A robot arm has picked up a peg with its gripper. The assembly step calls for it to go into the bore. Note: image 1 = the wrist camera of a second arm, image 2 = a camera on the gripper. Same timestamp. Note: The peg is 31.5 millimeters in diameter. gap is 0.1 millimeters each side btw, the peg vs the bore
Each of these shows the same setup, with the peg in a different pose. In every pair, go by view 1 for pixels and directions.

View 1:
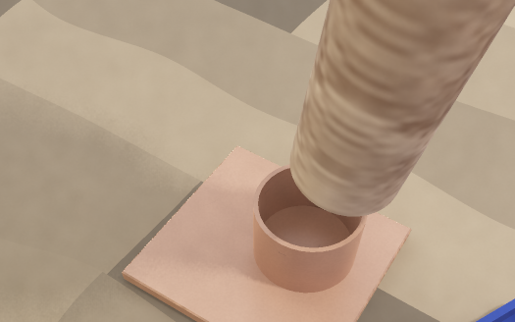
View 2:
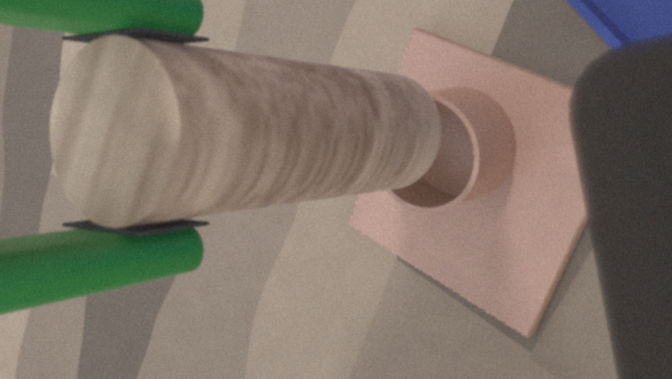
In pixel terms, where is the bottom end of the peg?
[346, 166]

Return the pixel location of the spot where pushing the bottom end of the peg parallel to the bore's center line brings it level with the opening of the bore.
[337, 206]

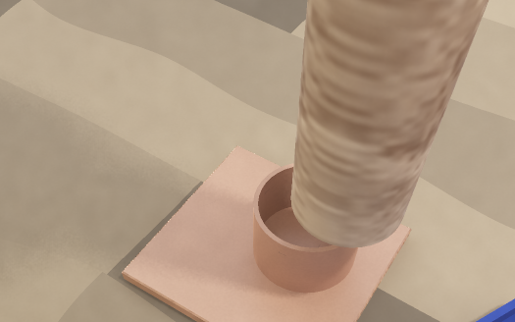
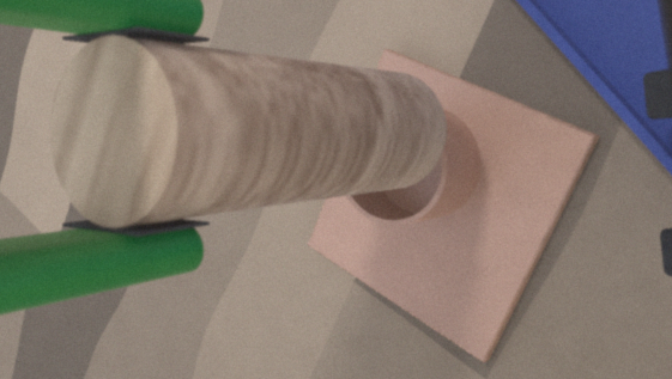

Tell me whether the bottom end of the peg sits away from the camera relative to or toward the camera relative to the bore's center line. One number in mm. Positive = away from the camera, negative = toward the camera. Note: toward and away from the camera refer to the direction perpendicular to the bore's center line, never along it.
-5.9

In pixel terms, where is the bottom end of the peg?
[347, 200]

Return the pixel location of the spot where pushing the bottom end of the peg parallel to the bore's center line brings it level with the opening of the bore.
[341, 225]

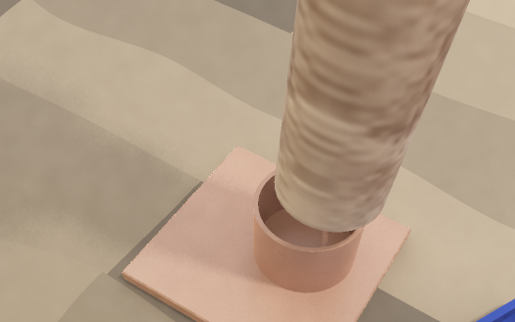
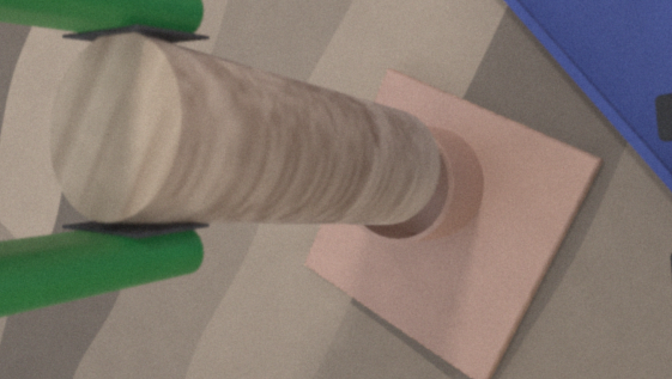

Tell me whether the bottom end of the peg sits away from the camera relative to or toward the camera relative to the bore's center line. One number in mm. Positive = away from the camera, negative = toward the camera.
-2.5

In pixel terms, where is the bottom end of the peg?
[330, 186]

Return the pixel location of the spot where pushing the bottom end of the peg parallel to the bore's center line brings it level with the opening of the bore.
[325, 213]

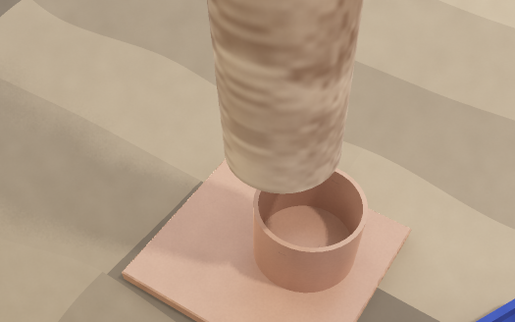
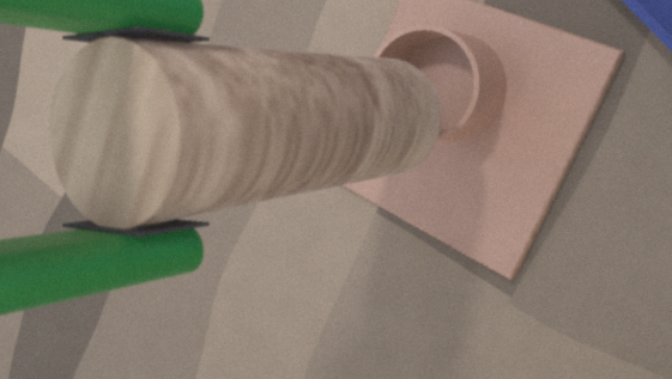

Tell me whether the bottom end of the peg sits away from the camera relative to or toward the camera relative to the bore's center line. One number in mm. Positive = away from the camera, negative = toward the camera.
1.0

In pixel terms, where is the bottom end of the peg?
[282, 148]

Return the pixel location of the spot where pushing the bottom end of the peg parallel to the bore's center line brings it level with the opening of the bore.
[279, 198]

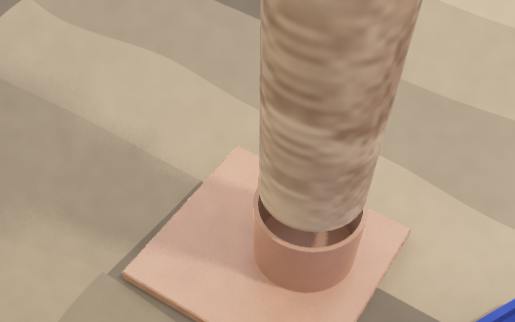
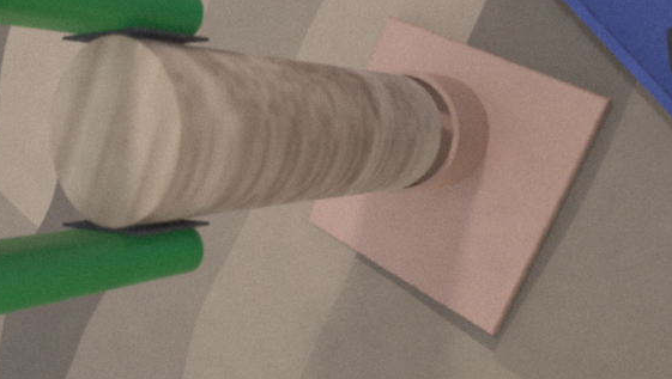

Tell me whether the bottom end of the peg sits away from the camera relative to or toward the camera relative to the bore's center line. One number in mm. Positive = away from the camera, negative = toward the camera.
0.0

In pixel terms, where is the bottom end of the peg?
[312, 188]

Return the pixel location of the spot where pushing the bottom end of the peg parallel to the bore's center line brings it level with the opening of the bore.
[310, 204]

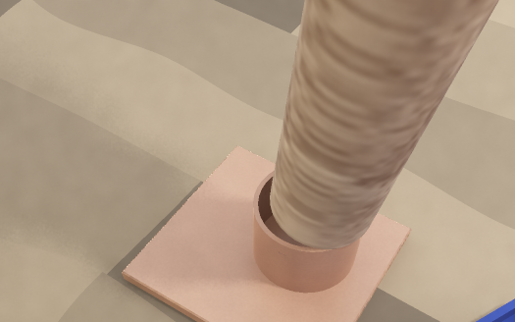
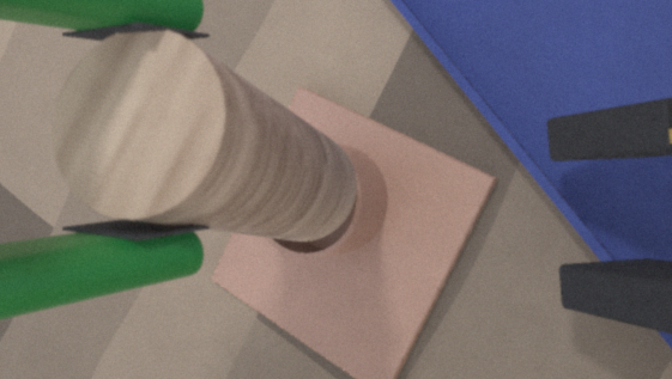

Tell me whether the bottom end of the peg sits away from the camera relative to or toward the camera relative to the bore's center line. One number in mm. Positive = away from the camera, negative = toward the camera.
-0.5

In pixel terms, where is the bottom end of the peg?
[322, 201]

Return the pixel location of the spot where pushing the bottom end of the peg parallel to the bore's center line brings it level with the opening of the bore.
[321, 207]
